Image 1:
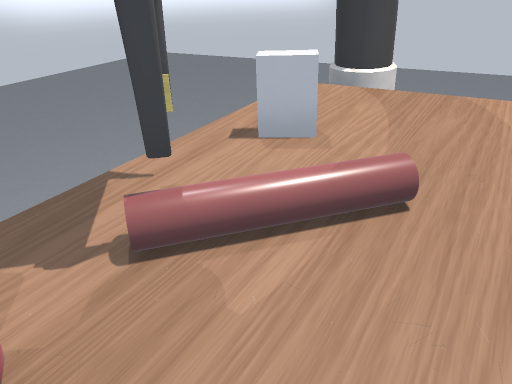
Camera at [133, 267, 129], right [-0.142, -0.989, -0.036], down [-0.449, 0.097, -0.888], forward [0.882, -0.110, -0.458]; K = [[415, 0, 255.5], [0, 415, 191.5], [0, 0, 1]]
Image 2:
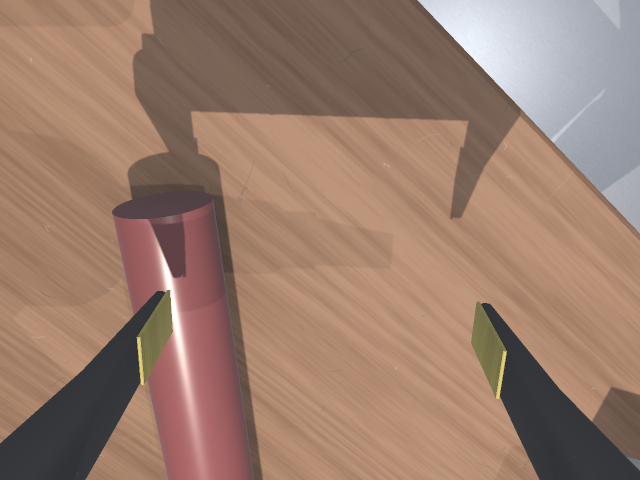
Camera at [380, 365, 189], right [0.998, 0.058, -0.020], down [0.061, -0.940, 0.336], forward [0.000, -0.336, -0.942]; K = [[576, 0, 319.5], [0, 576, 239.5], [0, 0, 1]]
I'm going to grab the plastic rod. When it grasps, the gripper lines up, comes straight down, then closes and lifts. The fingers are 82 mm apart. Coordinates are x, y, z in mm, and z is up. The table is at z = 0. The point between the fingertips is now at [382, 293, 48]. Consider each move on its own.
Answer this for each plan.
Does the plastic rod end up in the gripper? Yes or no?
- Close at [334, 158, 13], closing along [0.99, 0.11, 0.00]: Yes
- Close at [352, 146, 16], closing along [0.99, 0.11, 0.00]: Yes
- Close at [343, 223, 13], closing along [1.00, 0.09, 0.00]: Yes
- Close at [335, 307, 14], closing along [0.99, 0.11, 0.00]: Yes
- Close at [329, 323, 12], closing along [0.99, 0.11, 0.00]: No
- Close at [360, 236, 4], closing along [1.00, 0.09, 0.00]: Yes
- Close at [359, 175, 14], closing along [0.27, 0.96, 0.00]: No
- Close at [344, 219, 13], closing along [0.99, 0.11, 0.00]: Yes
